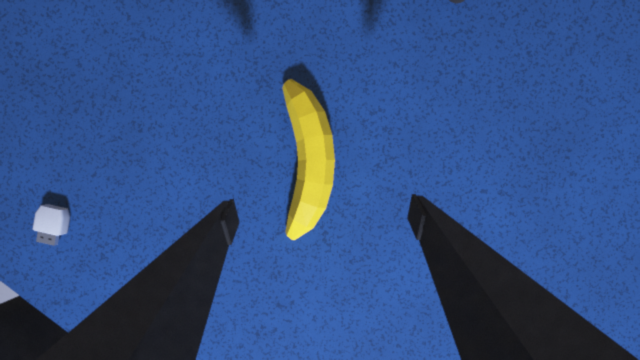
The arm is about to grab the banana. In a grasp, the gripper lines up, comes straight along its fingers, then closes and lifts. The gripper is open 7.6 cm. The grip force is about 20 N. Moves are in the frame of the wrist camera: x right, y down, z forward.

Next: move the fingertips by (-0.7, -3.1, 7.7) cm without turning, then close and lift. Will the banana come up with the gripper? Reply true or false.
true

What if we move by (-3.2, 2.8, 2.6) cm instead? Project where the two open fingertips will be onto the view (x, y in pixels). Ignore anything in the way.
(193, 256) and (333, 253)
